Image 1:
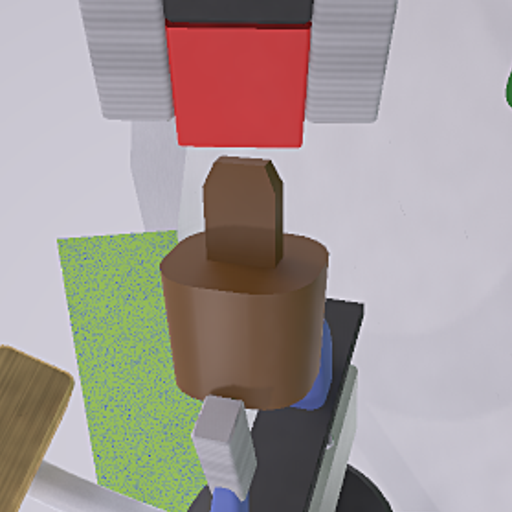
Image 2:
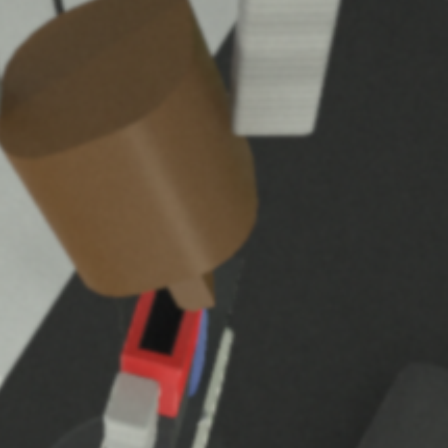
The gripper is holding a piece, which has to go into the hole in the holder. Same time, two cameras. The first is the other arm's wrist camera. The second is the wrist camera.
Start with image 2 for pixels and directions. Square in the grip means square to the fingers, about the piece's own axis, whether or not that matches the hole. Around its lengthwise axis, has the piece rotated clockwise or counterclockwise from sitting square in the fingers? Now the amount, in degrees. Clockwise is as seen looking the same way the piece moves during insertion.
Clockwise, 0.3 deg
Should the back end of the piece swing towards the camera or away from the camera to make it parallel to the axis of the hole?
Towards
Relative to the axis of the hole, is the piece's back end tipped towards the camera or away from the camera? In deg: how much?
Away, 5.8 deg
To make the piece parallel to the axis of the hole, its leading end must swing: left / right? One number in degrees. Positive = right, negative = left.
-24.5
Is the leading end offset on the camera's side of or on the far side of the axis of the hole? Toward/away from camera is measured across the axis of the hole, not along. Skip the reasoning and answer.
Camera's side
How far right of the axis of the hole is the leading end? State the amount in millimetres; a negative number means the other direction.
5.6
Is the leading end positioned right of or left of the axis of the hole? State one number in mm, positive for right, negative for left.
5.6
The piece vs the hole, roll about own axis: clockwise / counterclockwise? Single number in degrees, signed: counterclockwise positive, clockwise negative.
16.9
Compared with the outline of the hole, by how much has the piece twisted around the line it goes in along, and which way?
Anticlockwise, 16.9°.
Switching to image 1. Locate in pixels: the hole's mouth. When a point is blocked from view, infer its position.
[240, 124]
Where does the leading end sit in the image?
[242, 160]
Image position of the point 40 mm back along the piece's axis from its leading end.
[248, 365]
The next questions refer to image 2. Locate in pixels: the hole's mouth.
[164, 319]
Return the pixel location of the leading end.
[202, 287]
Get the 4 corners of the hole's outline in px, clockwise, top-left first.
[159, 284], [189, 291], [170, 355], [139, 347]
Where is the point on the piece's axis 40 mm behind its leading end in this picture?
[94, 74]
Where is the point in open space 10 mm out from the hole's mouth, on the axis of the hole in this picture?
[167, 285]
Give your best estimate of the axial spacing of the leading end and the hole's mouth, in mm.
11.8 mm
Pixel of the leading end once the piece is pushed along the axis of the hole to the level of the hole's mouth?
[196, 326]
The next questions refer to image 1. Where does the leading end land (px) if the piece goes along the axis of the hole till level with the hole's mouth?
[241, 98]
